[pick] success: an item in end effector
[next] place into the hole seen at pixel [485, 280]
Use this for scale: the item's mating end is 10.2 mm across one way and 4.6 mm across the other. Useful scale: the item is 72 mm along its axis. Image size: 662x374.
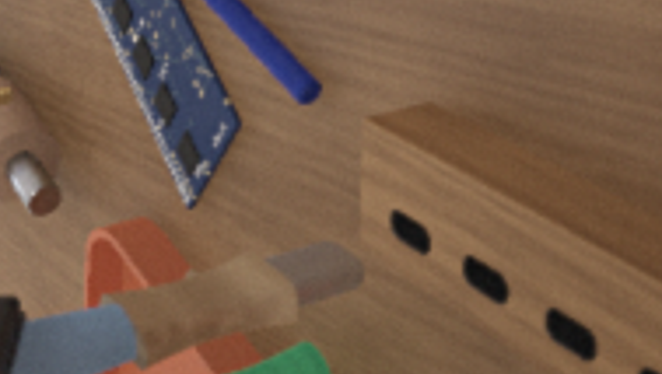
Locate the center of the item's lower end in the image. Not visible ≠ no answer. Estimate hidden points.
(347, 262)
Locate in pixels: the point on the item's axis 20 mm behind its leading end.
(221, 301)
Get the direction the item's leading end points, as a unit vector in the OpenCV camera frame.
[0.88, -0.22, 0.42]
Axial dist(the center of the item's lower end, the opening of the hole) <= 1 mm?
no
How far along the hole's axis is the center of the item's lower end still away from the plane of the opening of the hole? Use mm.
21.8 mm
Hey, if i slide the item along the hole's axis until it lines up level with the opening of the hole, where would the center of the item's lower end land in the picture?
(467, 223)
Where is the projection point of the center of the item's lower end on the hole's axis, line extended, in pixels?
(365, 322)
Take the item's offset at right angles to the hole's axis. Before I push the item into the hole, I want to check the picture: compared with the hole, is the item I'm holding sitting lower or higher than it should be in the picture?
higher
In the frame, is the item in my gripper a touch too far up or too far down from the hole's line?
up
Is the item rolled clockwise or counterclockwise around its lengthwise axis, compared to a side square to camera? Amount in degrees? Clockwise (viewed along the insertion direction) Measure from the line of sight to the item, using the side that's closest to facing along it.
34° clockwise
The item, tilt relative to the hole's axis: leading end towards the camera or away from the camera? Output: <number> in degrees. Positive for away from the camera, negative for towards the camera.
0
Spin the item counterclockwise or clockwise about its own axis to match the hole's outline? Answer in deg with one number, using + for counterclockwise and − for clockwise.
0
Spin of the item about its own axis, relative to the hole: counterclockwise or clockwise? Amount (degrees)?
0°
